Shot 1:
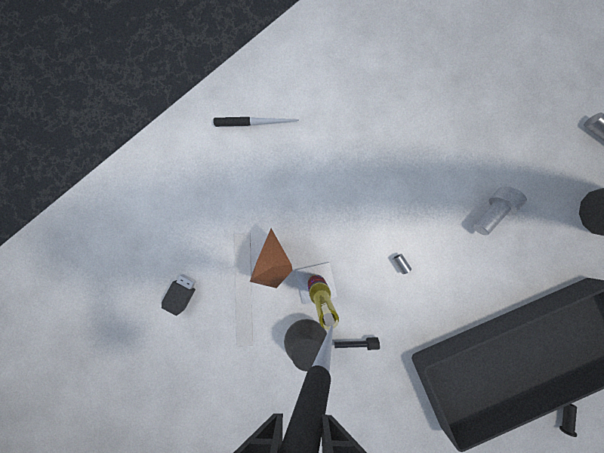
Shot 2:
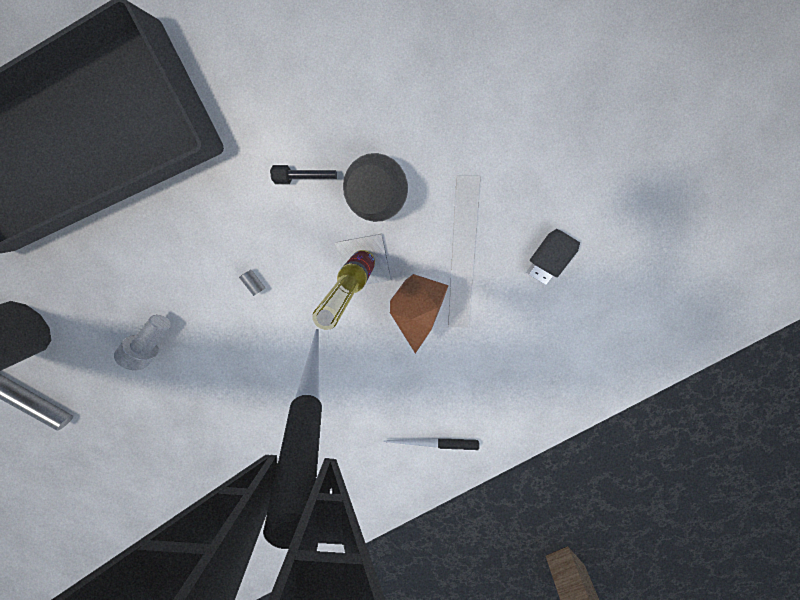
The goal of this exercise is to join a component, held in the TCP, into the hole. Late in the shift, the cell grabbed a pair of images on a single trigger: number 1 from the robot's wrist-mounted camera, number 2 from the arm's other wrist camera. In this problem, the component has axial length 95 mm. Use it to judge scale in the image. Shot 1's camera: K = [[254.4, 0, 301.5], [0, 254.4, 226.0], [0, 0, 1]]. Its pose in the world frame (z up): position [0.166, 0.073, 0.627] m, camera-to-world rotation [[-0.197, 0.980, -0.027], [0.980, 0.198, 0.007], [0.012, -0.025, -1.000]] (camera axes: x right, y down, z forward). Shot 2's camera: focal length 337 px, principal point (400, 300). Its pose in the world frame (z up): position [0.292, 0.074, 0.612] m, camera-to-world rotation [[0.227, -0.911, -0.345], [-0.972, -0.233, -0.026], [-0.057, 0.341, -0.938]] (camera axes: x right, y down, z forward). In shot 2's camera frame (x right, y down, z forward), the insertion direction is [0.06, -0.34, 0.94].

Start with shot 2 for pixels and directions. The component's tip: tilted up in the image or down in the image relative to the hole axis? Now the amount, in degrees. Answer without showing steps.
Up, 1 deg
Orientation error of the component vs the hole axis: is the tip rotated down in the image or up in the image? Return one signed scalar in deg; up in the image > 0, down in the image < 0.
1
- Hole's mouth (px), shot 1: (329, 319)
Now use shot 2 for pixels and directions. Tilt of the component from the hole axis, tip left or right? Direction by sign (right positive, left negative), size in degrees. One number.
-13
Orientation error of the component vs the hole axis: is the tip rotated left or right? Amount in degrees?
Left, 13 deg
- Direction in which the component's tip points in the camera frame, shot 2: [-0.16, -0.35, 0.92]
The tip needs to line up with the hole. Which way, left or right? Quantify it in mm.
Right, 0.1 mm
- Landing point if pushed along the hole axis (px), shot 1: (329, 319)
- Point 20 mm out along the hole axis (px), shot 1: (333, 331)
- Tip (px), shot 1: (331, 326)
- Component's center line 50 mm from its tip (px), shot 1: (320, 370)
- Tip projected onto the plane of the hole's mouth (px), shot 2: (325, 318)
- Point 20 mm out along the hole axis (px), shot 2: (313, 335)
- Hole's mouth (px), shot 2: (325, 318)
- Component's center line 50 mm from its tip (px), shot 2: (307, 396)
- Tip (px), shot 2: (317, 330)
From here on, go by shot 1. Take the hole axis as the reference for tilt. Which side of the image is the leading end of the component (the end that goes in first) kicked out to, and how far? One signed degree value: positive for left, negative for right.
-12°
